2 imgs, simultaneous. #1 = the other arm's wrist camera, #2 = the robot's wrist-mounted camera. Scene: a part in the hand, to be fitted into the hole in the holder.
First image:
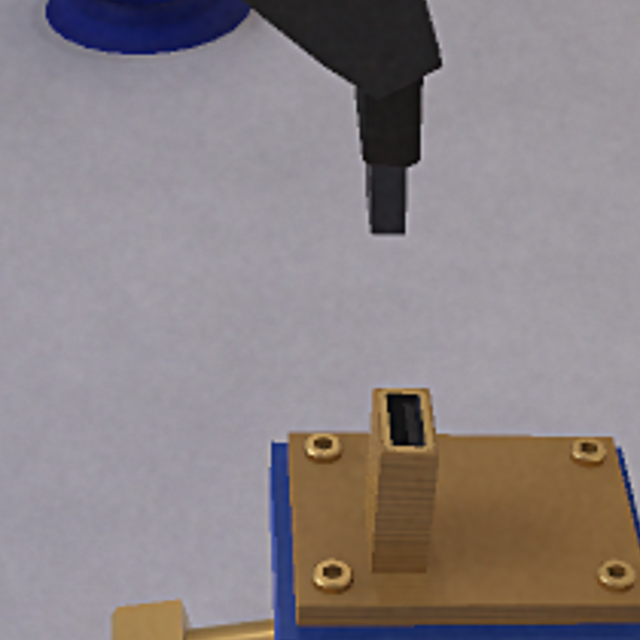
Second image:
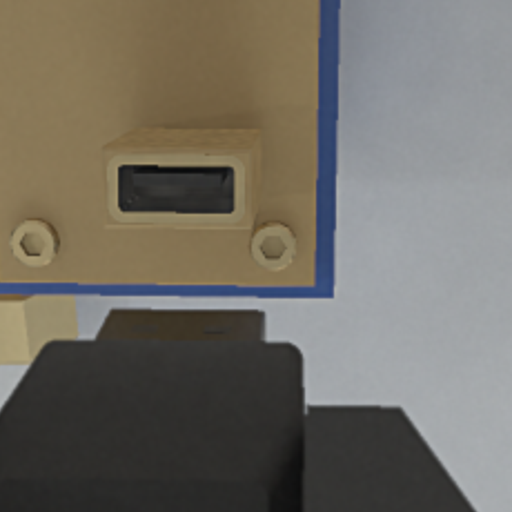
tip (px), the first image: (384, 210)
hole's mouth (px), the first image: (405, 419)
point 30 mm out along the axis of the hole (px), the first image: (420, 253)
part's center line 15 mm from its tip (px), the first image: (387, 110)
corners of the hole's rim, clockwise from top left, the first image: (385, 393), (419, 394), (426, 447), (391, 446)
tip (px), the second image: (188, 336)
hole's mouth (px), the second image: (176, 189)
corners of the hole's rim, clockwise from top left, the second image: (117, 164), (234, 166), (234, 213), (118, 212)
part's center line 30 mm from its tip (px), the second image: (140, 499)
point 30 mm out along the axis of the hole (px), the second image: (136, 237)
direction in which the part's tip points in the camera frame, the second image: [0.01, -0.31, 0.95]
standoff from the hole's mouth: 40.2 mm
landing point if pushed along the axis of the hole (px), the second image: (225, 243)
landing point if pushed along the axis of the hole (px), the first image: (368, 441)

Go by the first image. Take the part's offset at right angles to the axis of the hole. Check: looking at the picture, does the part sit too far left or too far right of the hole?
Too far left

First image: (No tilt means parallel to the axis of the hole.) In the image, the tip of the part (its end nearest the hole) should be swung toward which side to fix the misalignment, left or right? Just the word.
left

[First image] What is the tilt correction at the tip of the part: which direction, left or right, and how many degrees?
Left, 2.2°

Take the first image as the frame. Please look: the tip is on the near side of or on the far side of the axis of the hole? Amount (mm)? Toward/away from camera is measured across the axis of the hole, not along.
near side, 6.0 mm

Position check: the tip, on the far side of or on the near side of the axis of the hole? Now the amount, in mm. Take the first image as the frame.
near side, 6.0 mm

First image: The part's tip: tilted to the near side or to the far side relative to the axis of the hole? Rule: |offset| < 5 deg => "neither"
neither
